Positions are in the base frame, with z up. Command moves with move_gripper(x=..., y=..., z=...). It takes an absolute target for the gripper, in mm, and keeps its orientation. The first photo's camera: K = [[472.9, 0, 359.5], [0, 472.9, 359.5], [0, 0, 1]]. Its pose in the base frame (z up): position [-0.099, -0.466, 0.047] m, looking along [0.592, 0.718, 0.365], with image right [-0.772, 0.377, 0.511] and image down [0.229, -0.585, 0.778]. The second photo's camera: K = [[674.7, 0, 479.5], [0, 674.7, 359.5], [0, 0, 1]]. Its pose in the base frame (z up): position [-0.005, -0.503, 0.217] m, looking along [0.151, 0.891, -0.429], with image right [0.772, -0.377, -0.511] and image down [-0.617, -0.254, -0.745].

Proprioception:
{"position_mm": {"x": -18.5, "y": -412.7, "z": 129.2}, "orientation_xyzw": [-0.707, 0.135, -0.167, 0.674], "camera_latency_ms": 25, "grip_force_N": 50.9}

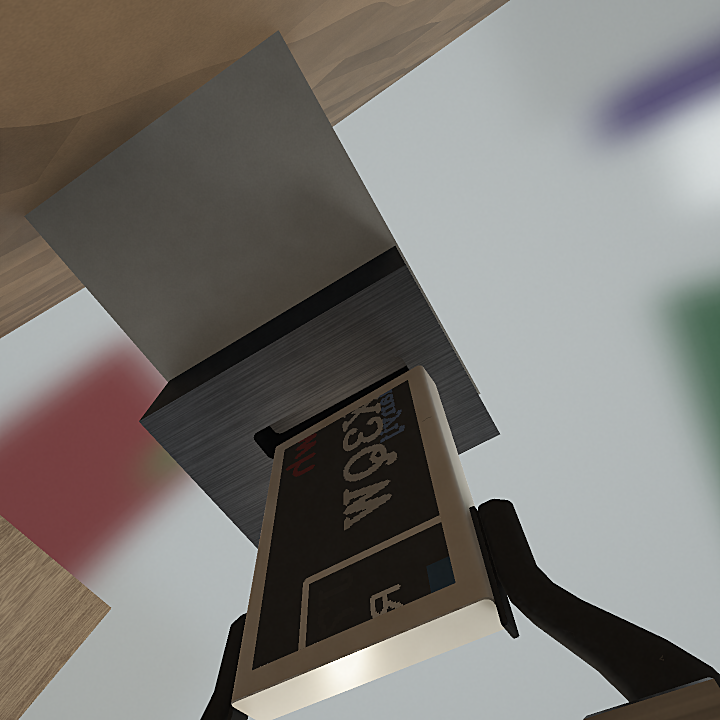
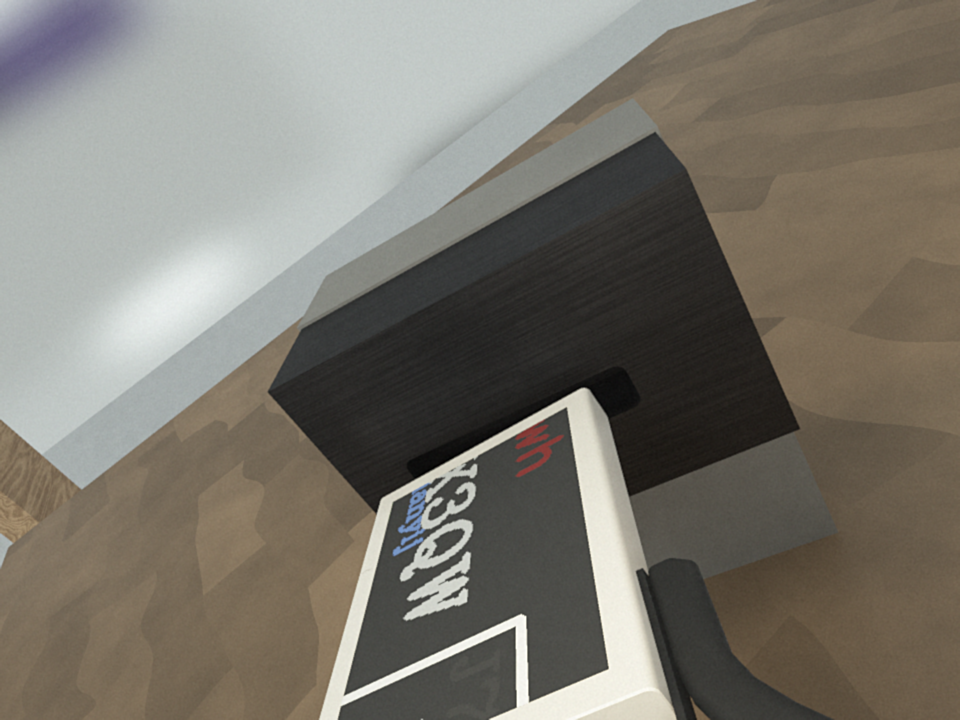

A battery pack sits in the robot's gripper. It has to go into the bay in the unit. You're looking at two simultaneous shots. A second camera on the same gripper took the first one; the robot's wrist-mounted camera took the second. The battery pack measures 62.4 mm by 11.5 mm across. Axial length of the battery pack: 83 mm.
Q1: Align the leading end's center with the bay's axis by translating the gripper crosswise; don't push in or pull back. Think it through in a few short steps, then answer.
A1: Now at {"x": -18.5, "y": -412.7, "z": 129.2}
Move by {"x": 6.5, "y": -3.5, "z": -2.2}
x: -18.5 + 6.5 = -12.0
y: -412.7 - 3.5 = -416.2
z: 129.2 - 2.2 = 127.0
Answer: move_gripper(x=-12.0, y=-416.2, z=127.0)
